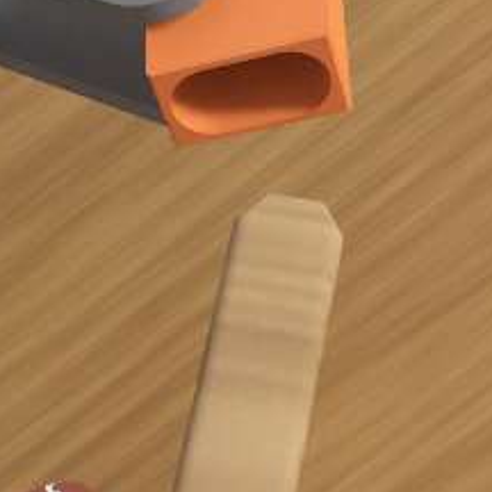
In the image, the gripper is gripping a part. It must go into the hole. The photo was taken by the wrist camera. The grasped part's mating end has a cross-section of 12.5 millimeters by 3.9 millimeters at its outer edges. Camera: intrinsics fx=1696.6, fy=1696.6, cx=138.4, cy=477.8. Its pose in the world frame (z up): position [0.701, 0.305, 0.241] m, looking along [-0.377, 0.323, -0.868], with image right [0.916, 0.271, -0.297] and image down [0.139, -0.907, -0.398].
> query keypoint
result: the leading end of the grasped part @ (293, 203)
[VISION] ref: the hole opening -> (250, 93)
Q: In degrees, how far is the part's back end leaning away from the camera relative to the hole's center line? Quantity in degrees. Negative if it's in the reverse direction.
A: 3
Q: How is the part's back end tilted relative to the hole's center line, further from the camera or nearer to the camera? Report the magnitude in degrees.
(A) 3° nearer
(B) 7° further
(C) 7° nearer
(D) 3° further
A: D
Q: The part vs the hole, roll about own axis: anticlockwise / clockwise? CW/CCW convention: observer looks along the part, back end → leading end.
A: clockwise
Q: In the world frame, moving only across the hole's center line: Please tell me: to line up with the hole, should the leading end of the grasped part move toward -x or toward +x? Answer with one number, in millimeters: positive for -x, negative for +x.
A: 3.0
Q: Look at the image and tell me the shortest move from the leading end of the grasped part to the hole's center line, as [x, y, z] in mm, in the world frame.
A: [-3.0, 0.3, 7.7]
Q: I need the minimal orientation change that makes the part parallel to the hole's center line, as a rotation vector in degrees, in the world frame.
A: [-1, 2, 12]
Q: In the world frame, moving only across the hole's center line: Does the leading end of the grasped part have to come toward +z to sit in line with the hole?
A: yes
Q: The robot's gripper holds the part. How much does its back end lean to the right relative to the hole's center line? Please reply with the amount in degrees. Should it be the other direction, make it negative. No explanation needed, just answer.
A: -12
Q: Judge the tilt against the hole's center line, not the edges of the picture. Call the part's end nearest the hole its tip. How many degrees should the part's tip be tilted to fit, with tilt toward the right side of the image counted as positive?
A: -12°
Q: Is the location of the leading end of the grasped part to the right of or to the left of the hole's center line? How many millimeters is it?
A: right, 4.3 mm
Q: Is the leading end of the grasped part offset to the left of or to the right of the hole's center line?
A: right
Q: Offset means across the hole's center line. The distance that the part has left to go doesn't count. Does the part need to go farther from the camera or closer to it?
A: Closer to the camera, by 7.1 mm.
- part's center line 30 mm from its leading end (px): (248, 422)
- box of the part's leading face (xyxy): [261, 193, 326, 214]
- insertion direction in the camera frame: [0.00, -0.83, 0.56]
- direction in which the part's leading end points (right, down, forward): [0.20, -0.85, 0.49]
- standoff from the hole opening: 10.8 mm
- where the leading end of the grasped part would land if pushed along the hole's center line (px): (289, 135)
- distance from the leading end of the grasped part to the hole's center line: 8.3 mm
